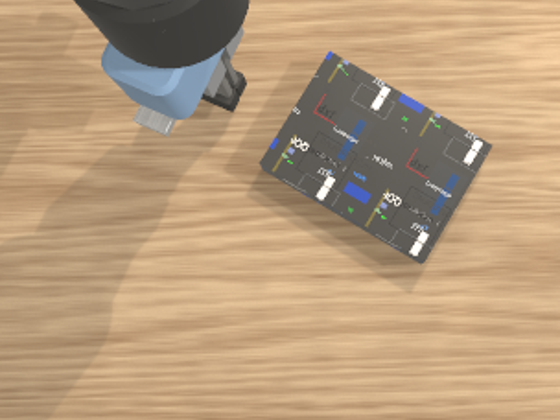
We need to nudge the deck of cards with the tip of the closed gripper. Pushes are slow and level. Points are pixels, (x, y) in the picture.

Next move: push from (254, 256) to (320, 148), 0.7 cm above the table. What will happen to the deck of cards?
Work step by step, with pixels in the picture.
In the picture, it goes mostly up.
The center of mass is at (375, 158).
The push's line passes left of the center of mass.
Pushing up, left of the center of mass, turns it clockwise.
Answer: It slides, and turns clockwise by about 25° (seen from above).
